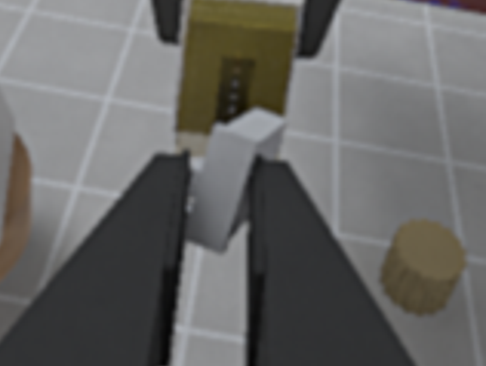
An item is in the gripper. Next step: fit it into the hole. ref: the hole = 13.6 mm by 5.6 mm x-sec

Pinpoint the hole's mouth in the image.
x=234, y=94
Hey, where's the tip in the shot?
x=259, y=155
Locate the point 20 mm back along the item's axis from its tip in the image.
x=224, y=185
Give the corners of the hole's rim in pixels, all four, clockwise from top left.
x=222, y=55, x=255, y=59, x=245, y=131, x=213, y=127
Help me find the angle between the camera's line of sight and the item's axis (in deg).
16.5°
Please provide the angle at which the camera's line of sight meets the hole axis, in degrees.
26.0°
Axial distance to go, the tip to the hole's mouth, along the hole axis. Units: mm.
19.6 mm
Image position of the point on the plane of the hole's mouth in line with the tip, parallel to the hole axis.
x=258, y=96
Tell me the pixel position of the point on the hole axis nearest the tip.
x=231, y=153
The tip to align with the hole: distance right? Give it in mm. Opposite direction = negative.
-4.2
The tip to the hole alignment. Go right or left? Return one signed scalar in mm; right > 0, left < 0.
-4.2
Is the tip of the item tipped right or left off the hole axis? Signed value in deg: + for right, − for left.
13.5
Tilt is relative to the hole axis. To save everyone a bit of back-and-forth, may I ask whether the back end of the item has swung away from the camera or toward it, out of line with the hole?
Toward
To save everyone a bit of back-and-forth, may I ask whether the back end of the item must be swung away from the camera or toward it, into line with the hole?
Away
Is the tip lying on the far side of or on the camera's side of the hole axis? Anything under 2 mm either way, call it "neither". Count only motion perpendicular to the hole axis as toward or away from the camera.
neither
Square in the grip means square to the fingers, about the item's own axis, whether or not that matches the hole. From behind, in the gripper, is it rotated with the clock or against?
with
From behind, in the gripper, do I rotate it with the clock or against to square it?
against
